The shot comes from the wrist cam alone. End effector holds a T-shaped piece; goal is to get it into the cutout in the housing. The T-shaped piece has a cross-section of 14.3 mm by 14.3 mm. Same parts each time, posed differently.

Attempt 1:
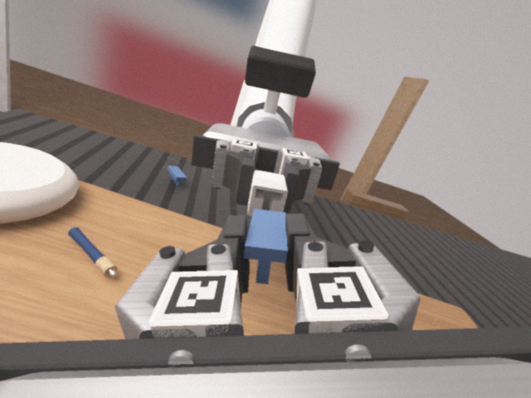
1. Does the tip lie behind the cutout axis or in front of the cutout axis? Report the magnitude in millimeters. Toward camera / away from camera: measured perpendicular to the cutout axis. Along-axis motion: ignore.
0 mm
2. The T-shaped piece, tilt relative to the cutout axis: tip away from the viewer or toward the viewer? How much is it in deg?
4° away
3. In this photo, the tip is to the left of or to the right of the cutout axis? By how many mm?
0 mm

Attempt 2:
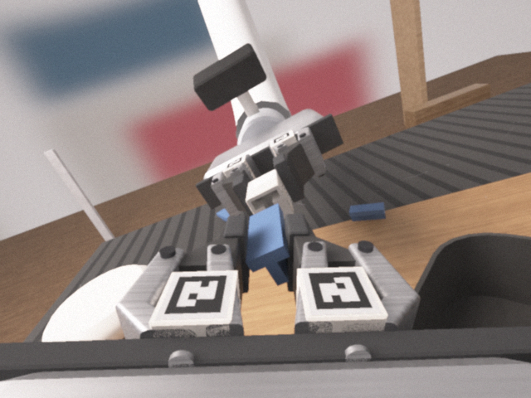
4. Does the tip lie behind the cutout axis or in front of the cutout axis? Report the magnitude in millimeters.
0 mm
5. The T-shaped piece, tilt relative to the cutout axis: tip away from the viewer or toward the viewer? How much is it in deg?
0°
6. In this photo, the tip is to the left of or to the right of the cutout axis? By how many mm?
0 mm

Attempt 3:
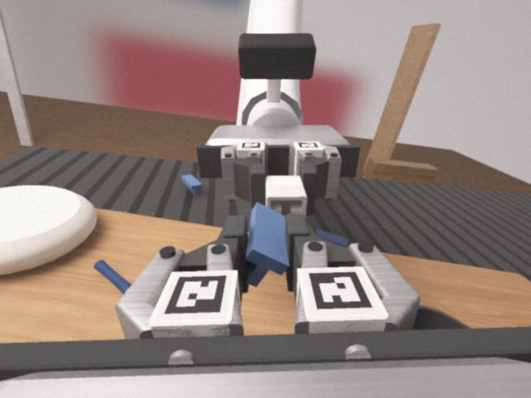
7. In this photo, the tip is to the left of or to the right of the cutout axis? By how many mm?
11 mm left

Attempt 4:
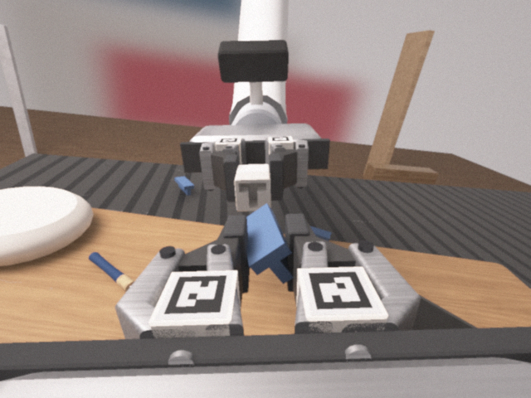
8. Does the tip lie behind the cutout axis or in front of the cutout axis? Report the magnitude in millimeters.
2 mm behind
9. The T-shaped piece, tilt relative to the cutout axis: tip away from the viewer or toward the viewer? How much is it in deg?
3° away
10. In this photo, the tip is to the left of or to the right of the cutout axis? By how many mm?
5 mm right

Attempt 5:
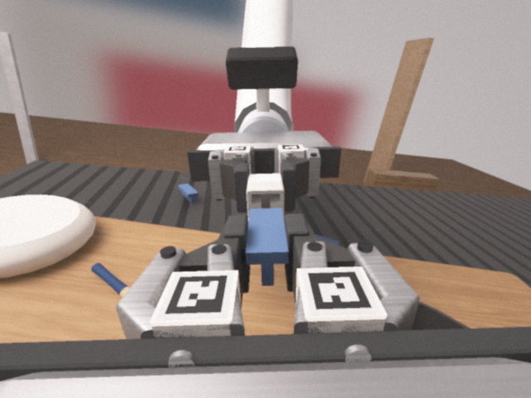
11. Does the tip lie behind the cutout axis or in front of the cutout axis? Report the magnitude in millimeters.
0 mm
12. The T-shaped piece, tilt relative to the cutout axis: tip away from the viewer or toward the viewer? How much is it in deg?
0°
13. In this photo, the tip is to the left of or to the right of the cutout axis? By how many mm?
0 mm

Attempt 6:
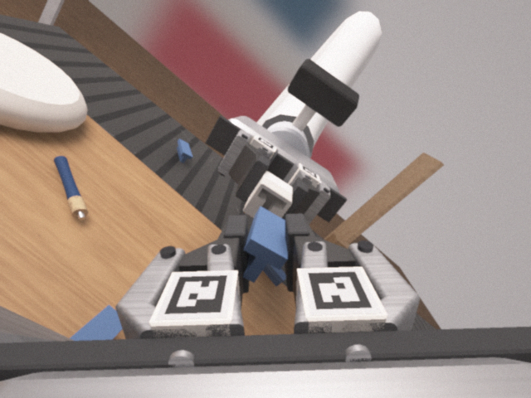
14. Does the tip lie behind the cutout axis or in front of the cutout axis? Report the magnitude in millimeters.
3 mm behind
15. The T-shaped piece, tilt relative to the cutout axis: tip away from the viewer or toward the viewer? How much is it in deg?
3° away
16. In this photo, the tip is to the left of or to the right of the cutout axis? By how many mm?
2 mm right

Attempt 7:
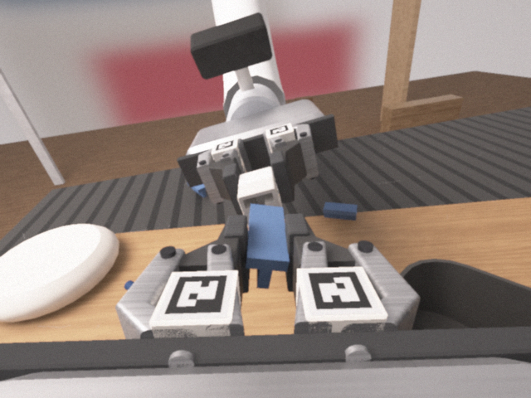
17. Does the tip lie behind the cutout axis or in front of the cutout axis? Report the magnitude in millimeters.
1 mm in front
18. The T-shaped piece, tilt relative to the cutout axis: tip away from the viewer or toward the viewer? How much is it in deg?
0°
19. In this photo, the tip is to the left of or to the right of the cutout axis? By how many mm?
1 mm right

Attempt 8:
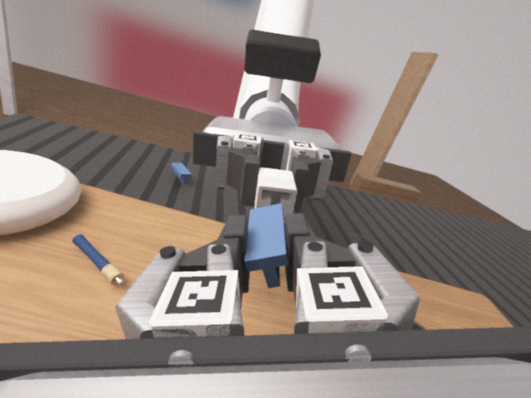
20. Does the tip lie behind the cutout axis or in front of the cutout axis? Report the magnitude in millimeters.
1 mm behind
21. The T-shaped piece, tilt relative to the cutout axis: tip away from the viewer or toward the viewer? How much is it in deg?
3° toward
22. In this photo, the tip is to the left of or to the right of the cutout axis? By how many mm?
3 mm left
